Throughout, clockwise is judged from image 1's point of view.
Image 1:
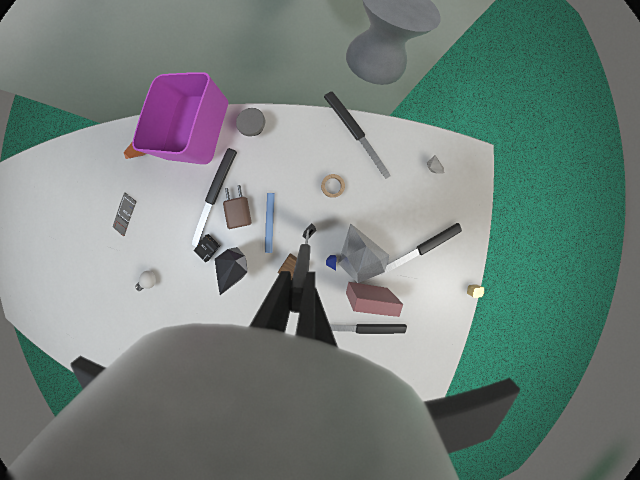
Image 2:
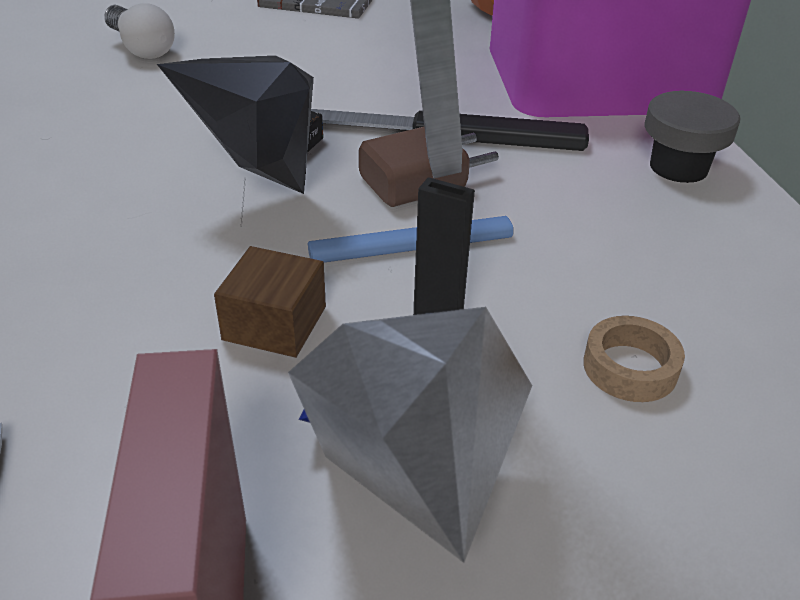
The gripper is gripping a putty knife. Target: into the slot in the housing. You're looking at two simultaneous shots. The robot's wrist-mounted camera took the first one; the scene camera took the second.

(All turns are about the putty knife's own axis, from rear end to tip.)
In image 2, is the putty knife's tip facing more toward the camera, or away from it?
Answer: away
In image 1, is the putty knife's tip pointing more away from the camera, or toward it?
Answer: away
